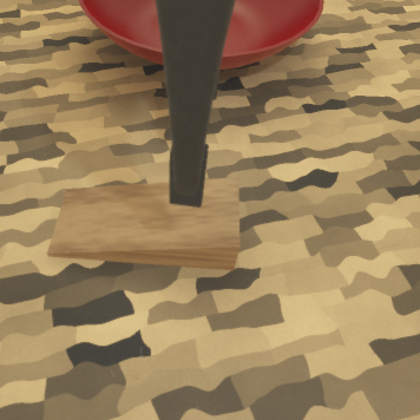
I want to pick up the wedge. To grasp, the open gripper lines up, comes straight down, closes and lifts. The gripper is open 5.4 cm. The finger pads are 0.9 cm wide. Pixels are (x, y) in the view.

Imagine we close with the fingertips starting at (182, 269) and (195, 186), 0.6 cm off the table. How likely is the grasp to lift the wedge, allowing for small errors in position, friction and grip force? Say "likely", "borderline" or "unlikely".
likely
